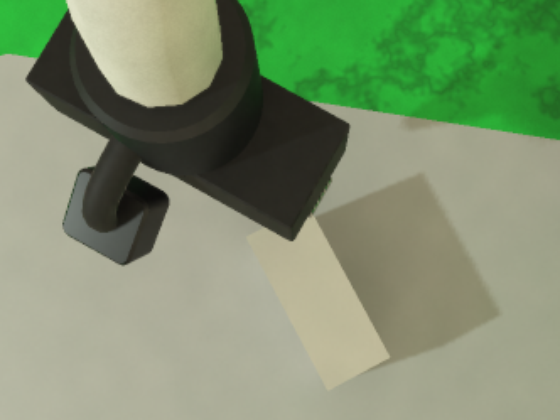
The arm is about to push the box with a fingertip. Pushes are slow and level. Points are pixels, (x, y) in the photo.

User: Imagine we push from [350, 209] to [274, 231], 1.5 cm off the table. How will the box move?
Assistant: It slides, and turns counterclockwise by about 25° (seen from above).
